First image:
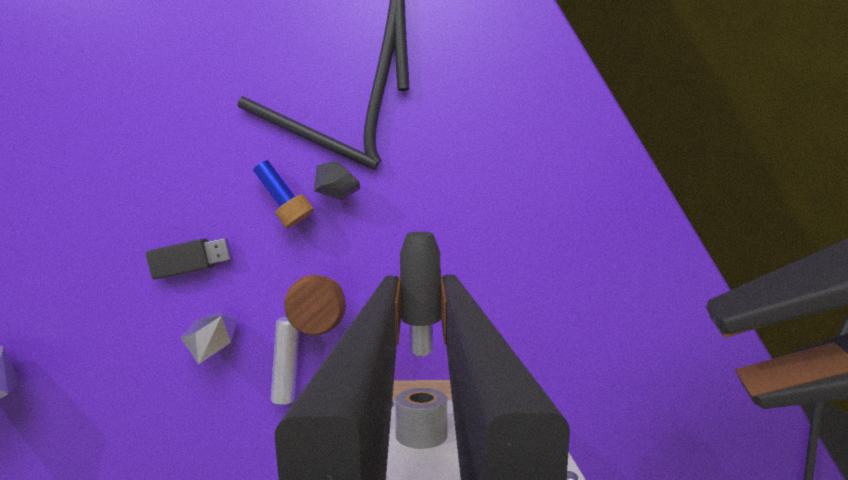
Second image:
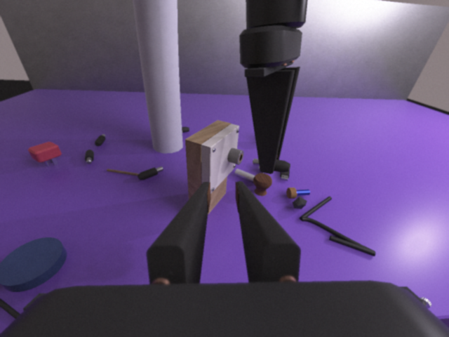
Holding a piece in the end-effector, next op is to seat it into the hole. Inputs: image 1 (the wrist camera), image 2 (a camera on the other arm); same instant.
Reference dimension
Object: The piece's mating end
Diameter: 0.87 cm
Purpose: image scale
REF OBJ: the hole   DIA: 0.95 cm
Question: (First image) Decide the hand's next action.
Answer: Swing the piece's rear end 8 degrees away from the viewer, pivoting on its tip. Then guide it straight in.
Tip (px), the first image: (421, 352)
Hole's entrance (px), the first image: (421, 397)
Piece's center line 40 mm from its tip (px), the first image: (420, 250)
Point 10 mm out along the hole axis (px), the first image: (421, 372)
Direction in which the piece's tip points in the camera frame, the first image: [0.01, 0.97, 0.22]
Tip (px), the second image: (253, 161)
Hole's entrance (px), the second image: (240, 157)
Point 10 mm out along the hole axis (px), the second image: (247, 160)
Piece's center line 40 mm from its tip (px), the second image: (284, 166)
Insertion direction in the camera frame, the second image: [-0.88, -0.30, 0.36]
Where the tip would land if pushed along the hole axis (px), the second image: (240, 157)
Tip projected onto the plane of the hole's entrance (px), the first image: (421, 397)
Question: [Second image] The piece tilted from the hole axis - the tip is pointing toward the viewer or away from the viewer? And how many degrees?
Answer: Away, 4 degrees
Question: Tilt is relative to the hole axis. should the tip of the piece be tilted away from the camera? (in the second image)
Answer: no
